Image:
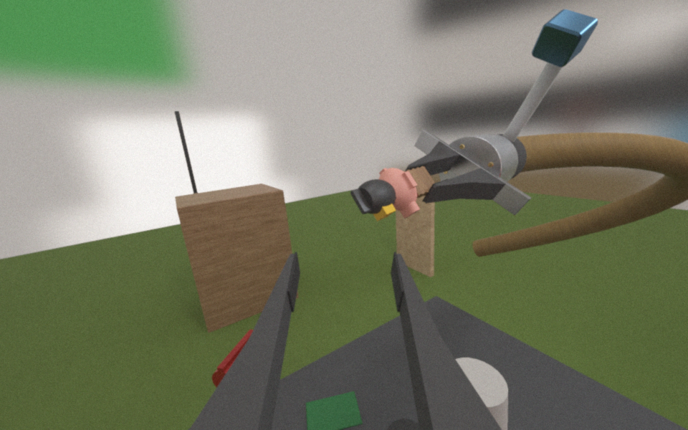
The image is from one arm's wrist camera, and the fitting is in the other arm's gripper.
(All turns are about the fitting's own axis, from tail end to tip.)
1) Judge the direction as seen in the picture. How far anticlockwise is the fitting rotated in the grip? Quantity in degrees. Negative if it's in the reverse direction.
-21
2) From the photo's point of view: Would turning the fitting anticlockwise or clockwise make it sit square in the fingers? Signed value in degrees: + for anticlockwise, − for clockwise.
21
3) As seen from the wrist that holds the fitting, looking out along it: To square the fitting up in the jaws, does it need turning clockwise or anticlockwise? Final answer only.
clockwise
